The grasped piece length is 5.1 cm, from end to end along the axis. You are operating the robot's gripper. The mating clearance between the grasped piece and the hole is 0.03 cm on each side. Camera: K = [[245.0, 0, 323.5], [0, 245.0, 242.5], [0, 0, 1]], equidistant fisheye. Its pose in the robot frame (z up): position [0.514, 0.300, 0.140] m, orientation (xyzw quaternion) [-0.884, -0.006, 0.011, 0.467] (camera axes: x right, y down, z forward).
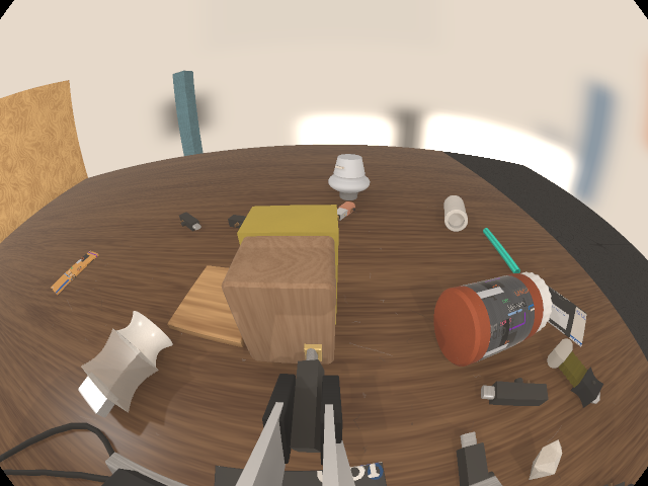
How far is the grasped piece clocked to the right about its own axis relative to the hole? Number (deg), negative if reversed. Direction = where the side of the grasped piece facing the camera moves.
-13

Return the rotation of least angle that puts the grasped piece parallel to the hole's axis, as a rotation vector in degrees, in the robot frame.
[1, 0, 1]

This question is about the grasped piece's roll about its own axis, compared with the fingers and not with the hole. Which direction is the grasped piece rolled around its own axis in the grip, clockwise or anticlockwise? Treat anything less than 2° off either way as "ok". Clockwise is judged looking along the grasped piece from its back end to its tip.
anticlockwise

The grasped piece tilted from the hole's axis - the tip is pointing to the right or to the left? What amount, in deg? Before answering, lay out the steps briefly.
Tip at [312, 352]
50 mm back along its center line: [306, 448]
If it were straight, that would be at [308, 449]
The difference has a component of 2.0 px to the left
At about 2.47 px/mm, that's 2.0 / 2.47 = 0.8 mm
Its back end leans asin(0.8 / 50) = 1° that way, so its tip points to the right
So: right, 1°

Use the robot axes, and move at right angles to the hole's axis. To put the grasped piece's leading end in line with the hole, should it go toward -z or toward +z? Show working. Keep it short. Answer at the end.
Move to the right ≈ 0.5 mm, along [1.00, 0.01, -0.07]
Move away from the viewer ≈ 3.8 mm, along [-0.07, 0.00, -1.00]
z: 0.5 × -0.07 + 3.8 × -1.0 = -3.8 mm
So: -z

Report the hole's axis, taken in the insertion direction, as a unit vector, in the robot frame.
[-0.01, 1.00, 0.00]

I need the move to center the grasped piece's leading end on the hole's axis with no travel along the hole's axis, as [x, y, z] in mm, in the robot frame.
[0.3, 0.0, -3.9]
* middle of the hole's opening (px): [313, 356]
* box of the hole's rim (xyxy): [308, 351, 318, 360]
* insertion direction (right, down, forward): [0.01, -0.56, 0.83]
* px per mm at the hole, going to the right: 1.9
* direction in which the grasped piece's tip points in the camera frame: [0.03, -0.54, 0.84]

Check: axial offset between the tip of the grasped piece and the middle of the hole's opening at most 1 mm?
yes
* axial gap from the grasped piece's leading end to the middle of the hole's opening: 0.3 mm
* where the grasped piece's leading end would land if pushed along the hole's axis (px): [312, 352]
